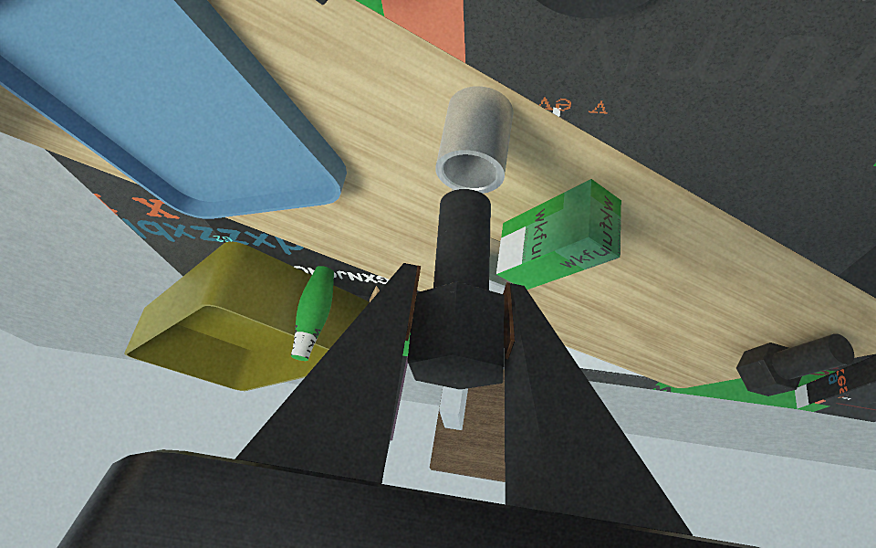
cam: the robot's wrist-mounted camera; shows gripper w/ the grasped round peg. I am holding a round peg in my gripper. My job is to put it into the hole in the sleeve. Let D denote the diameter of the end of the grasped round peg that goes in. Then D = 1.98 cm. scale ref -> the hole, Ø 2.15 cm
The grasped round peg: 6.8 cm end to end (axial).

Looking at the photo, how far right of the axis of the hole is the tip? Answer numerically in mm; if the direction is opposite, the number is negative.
0.4
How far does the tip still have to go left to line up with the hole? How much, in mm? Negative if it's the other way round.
0.4
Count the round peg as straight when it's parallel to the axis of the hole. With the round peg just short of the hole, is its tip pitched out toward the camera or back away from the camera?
Back away from the camera
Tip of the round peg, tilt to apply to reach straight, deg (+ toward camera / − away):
3°
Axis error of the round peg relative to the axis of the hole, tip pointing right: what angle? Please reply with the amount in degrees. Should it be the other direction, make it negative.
-5
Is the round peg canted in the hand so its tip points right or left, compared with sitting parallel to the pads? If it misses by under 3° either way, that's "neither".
Left
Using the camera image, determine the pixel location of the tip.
[465, 204]
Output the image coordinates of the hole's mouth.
[469, 173]
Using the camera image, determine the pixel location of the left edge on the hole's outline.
[443, 168]
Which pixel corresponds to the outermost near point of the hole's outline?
[472, 156]
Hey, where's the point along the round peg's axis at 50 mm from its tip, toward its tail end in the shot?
[459, 322]
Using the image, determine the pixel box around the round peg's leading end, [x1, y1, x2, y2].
[440, 189, 490, 219]
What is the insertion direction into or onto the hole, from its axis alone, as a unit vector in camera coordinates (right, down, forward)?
[0.16, -0.88, 0.44]
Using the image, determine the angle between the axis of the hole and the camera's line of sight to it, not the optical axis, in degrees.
53°
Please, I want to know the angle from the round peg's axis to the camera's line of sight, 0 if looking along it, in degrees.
53°
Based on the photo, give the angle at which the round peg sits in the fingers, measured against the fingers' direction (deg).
27°
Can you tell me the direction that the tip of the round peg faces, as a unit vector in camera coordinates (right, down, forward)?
[0.07, -0.87, 0.49]
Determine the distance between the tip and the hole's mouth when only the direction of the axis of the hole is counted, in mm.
14.4 mm
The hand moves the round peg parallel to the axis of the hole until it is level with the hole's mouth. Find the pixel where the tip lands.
[470, 175]
